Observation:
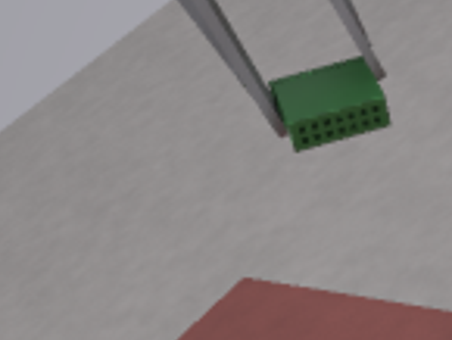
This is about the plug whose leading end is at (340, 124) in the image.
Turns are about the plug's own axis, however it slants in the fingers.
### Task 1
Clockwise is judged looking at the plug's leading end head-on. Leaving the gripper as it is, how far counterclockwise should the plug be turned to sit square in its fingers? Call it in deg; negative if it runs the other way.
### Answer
+16.8
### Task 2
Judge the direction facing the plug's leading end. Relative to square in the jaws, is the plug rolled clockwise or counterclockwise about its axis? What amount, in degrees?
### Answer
16.8° clockwise
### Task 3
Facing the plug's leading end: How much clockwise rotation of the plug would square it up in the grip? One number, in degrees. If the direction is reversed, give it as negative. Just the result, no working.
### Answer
-16.8
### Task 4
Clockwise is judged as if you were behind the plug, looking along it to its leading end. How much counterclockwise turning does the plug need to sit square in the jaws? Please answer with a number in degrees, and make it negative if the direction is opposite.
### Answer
-16.8
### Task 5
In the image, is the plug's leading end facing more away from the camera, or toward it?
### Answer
toward
